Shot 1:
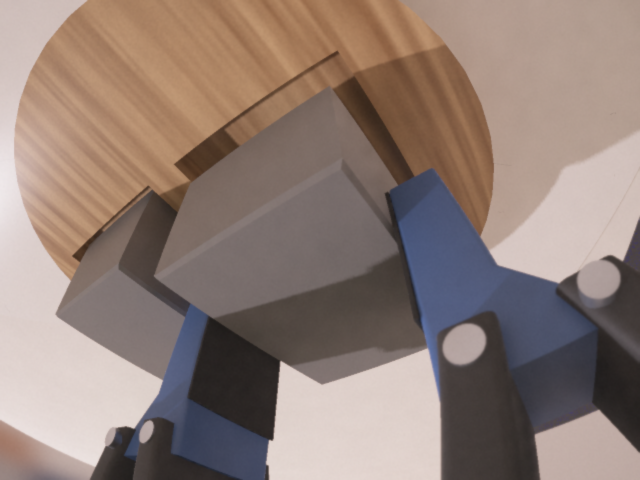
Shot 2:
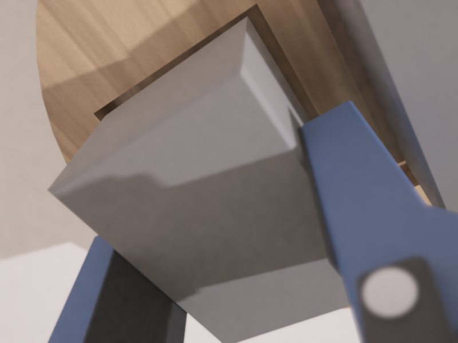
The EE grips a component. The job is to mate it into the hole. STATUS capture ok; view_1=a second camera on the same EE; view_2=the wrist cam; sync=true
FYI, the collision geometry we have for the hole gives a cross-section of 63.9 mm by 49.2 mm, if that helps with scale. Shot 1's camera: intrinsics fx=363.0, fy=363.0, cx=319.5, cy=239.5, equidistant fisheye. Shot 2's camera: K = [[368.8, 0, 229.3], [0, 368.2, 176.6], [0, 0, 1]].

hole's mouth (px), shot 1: (321, 200)
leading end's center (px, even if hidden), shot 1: (322, 213)
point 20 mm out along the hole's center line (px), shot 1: (325, 254)
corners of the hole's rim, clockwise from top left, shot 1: (173, 164), (337, 50), (445, 235), (312, 295)
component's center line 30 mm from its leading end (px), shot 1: (327, 303)
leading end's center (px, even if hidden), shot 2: (238, 157)
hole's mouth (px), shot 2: (238, 162)
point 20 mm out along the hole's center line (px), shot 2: (235, 208)
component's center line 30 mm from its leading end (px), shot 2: (232, 236)
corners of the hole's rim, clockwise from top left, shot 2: (93, 113), (256, 3), (368, 205), (227, 262)
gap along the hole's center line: 2.0 mm
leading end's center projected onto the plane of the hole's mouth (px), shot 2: (238, 153)
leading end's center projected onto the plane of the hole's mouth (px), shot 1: (322, 208)

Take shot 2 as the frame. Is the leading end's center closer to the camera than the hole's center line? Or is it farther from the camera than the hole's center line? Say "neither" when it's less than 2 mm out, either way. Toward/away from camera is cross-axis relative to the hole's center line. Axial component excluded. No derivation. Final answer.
closer

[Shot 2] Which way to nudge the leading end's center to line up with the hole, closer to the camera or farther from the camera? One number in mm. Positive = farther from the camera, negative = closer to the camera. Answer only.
2.6

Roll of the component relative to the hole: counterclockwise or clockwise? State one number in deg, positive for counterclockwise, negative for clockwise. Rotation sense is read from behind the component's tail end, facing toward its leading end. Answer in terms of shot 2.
1.3
